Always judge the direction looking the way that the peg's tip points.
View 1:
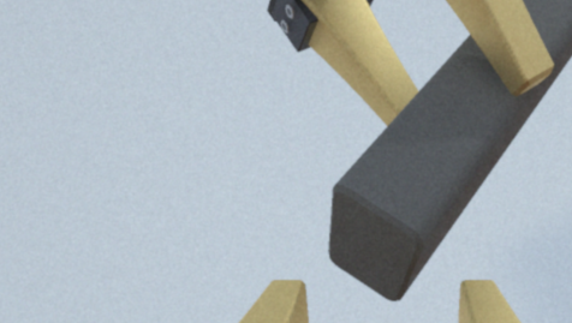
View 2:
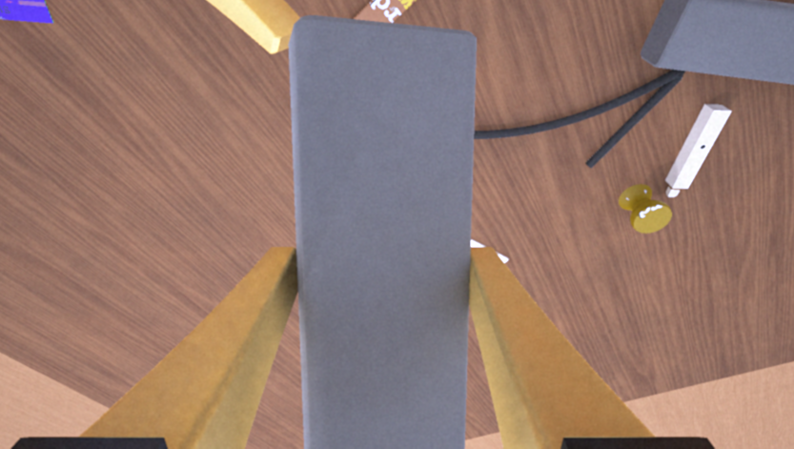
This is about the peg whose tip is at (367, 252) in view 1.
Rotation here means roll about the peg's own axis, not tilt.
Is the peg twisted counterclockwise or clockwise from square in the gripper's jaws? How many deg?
18° clockwise
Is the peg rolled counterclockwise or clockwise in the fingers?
Clockwise
